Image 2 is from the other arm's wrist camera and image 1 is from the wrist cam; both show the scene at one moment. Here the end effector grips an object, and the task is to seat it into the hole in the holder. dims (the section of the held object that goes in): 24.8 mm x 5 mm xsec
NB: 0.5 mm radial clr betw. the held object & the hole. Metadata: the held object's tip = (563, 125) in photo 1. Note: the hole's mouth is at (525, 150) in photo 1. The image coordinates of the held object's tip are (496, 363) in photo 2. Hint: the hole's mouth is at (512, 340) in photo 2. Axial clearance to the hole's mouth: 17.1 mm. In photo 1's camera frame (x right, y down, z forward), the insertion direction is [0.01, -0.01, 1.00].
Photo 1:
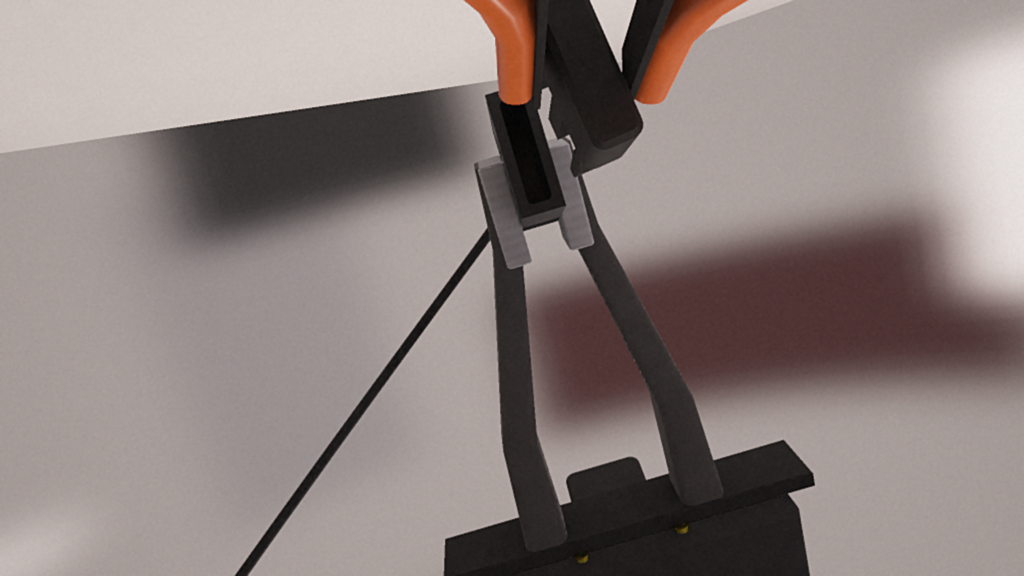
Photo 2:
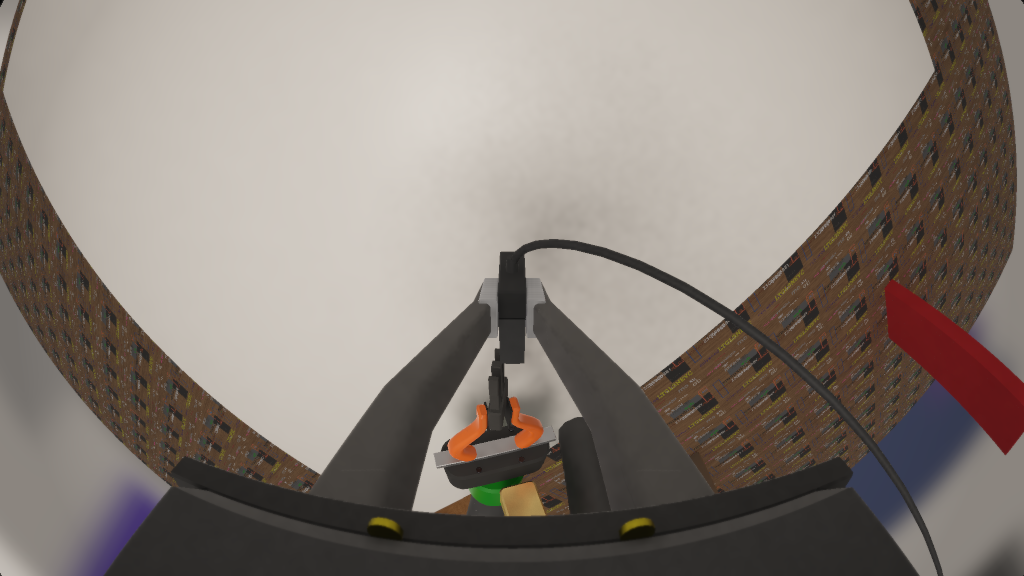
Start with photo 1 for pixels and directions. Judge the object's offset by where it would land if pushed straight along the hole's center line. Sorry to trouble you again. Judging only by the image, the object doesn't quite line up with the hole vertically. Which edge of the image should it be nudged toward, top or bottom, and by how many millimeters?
Bottom, 2 mm

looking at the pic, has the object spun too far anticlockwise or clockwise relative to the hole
anticlockwise

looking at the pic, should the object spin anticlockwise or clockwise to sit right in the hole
clockwise

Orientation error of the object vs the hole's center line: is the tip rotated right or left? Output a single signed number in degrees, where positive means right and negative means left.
0

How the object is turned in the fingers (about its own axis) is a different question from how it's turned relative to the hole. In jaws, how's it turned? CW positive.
-24°
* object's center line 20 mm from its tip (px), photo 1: (570, 98)
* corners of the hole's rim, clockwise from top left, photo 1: (498, 102), (522, 94), (552, 198), (528, 205)
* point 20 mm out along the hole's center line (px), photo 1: (525, 130)
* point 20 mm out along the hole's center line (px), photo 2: (512, 366)
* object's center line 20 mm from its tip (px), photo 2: (497, 386)
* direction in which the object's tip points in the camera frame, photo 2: [0.00, -0.80, -0.60]
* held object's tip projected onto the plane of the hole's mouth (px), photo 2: (495, 340)
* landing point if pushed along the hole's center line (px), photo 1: (559, 142)

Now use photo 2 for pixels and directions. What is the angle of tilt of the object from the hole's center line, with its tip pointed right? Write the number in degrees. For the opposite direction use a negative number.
0
